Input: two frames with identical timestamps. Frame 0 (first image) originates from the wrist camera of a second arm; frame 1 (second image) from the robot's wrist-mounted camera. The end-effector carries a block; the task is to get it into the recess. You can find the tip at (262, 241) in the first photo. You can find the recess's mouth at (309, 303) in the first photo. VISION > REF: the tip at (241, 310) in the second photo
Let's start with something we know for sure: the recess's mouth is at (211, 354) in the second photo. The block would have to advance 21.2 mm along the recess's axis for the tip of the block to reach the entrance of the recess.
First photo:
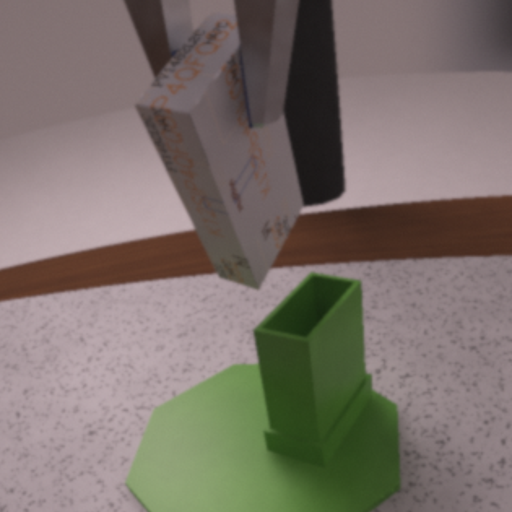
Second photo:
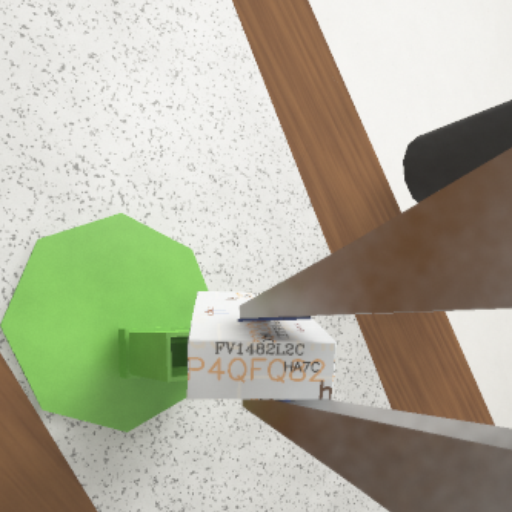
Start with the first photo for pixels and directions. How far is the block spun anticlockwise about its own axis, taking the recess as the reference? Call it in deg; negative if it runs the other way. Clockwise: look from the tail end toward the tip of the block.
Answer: 0

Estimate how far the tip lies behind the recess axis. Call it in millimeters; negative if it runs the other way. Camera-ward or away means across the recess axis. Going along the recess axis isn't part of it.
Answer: 14.5

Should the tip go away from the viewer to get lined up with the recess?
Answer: no

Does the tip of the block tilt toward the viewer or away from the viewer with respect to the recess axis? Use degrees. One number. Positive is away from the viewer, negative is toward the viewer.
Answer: 31

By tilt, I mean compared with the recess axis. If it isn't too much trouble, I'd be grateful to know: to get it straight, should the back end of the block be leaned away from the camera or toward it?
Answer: Away

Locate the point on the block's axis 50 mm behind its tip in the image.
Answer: (232, 154)

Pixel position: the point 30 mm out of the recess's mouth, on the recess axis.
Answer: (302, 230)

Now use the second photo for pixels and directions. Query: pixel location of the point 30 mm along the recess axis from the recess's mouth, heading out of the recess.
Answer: (245, 357)

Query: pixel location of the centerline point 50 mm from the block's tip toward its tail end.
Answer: (250, 336)

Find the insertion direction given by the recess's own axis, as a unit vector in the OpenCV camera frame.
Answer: [-0.57, 0.02, 0.82]

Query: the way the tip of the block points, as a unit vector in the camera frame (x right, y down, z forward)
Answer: [-0.10, -0.20, 0.98]

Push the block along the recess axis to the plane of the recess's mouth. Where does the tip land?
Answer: (217, 311)

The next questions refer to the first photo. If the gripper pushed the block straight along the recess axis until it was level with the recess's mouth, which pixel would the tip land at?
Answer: (269, 289)

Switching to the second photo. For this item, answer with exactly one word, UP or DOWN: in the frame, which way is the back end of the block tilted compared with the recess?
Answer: DOWN

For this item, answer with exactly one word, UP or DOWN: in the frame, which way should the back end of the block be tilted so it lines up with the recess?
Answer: UP
